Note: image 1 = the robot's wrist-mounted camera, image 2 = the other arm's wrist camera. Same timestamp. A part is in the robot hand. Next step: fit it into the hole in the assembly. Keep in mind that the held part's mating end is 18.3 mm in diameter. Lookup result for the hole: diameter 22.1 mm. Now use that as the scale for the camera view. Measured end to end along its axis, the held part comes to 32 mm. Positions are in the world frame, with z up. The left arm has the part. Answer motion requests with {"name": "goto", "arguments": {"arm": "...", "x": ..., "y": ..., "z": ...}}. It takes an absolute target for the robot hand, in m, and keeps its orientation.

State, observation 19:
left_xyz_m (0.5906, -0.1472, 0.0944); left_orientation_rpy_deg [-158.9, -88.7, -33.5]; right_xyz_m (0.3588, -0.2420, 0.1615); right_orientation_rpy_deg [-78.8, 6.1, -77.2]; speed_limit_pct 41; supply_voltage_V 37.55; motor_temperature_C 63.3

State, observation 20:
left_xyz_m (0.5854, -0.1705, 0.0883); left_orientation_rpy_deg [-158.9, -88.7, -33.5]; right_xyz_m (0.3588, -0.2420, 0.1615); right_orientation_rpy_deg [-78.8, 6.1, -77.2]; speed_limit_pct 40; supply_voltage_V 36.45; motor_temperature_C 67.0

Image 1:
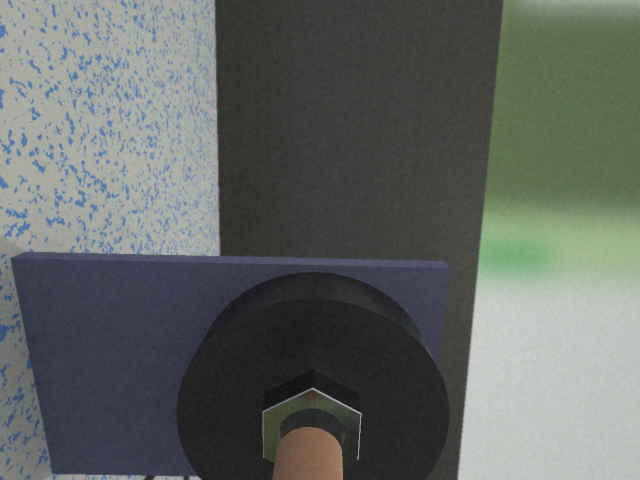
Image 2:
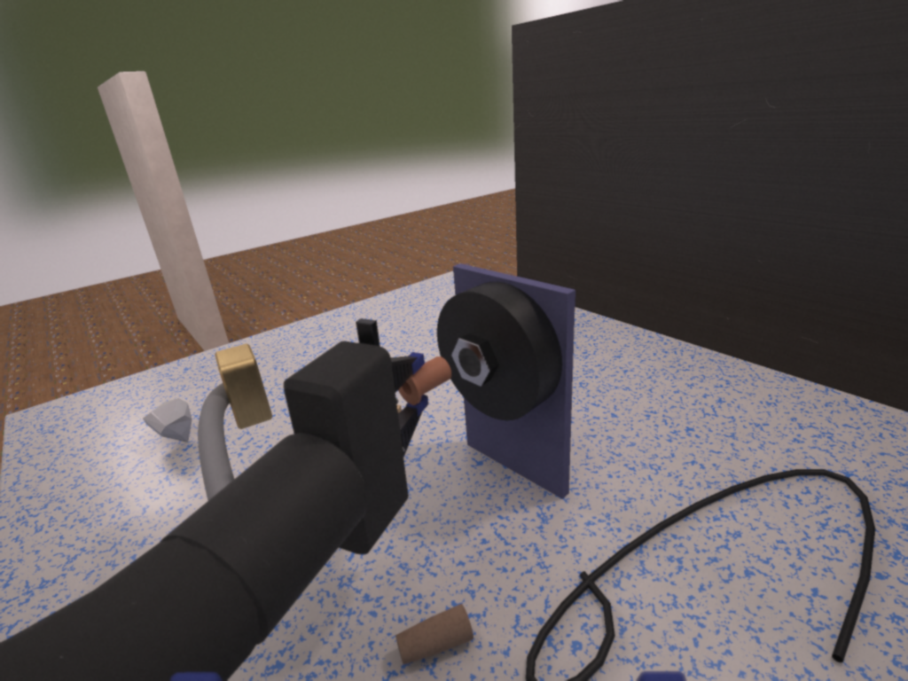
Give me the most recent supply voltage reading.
36.45 V
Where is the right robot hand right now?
(0.3588, -0.2420, 0.1615)
